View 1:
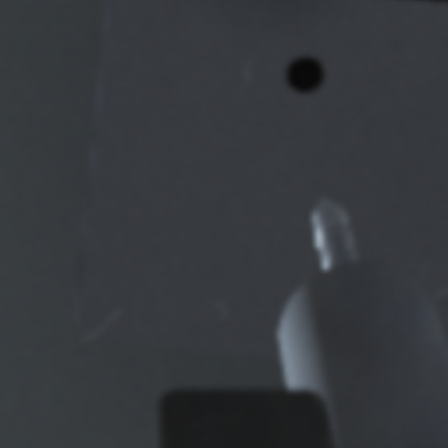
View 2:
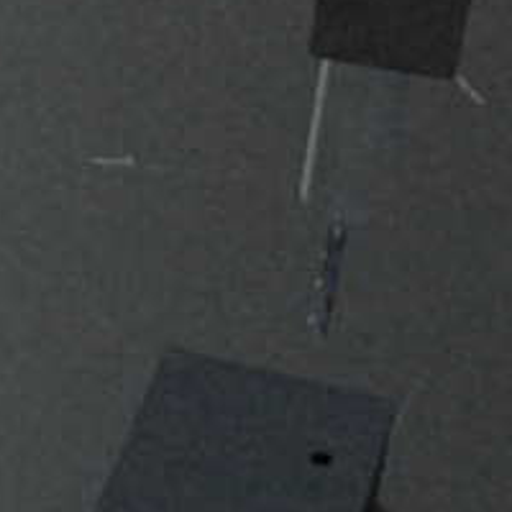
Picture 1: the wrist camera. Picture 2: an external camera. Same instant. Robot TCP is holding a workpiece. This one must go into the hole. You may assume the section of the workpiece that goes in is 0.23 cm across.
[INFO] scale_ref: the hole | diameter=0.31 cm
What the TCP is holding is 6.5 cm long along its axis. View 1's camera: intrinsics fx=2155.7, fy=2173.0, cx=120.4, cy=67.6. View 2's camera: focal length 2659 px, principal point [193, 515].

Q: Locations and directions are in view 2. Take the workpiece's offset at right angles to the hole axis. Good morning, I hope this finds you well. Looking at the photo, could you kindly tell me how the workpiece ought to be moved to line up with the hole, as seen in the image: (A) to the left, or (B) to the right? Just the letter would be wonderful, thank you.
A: B
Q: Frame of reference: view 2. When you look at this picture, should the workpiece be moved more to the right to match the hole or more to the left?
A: right
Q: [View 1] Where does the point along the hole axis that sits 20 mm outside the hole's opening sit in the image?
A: [329, 169]
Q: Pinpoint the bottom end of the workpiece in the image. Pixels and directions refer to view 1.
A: [324, 198]
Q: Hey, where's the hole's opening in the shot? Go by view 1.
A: [305, 74]
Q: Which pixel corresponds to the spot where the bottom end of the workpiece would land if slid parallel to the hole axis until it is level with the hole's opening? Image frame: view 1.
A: [303, 111]
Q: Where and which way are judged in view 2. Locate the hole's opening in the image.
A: [321, 458]
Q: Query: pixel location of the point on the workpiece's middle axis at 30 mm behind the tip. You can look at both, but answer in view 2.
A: [353, 139]
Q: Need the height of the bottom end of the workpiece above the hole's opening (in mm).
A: 18 mm
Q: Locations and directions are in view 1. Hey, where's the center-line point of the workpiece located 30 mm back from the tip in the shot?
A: [375, 396]
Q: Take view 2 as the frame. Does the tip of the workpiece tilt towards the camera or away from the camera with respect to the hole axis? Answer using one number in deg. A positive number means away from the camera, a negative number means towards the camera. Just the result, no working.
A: 0
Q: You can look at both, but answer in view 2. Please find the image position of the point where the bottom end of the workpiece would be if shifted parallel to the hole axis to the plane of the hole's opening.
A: [297, 454]
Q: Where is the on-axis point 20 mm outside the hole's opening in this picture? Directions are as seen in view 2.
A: [343, 334]
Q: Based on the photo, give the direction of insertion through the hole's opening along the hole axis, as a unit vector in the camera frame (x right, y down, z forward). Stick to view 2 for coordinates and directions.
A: [-0.11, 0.76, 0.65]
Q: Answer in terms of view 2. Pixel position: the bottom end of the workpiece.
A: [316, 343]
